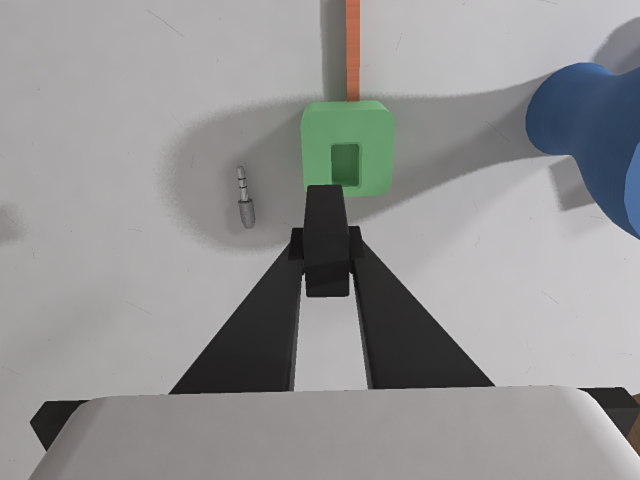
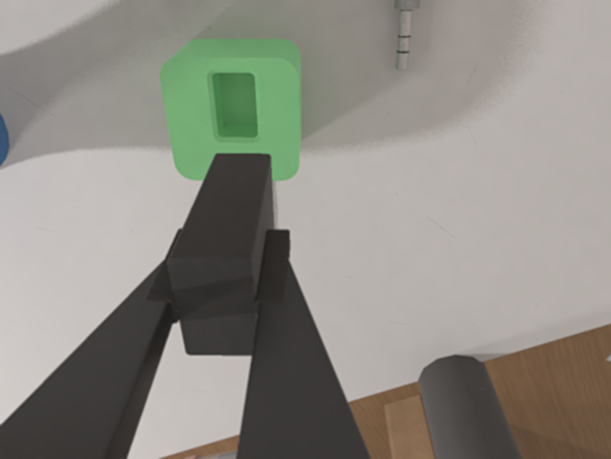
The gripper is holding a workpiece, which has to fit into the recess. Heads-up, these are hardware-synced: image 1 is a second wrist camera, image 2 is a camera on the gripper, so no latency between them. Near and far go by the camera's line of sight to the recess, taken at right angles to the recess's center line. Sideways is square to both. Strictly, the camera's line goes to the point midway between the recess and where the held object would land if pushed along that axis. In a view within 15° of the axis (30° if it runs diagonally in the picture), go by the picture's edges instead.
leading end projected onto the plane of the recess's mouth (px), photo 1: [324, 165]
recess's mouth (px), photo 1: [345, 166]
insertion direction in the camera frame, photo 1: [0.00, -0.46, 0.89]
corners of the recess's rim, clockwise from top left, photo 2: [210, 73], [254, 73], [257, 139], [217, 138]
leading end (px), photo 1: [325, 211]
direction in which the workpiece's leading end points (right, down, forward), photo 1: [0.00, -0.47, 0.88]
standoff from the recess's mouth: 83.8 mm
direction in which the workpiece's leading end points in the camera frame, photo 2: [0.01, -0.54, 0.84]
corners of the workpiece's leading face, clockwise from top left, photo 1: [307, 185], [342, 184], [342, 235], [309, 236]
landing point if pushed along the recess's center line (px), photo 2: [267, 111]
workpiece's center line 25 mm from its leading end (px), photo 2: [235, 237]
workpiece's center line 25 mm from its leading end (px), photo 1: [326, 232]
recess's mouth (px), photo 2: [235, 107]
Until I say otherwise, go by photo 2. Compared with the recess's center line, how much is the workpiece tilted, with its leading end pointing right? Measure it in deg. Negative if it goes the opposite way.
0
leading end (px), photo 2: [245, 194]
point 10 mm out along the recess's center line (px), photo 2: [232, 114]
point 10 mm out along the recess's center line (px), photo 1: [346, 171]
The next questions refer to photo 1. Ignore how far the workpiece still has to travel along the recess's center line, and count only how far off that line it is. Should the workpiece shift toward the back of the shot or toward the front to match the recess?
Toward the back
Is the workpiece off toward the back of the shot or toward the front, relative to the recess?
Toward the front
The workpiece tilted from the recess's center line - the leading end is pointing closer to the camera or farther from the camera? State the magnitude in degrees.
0°
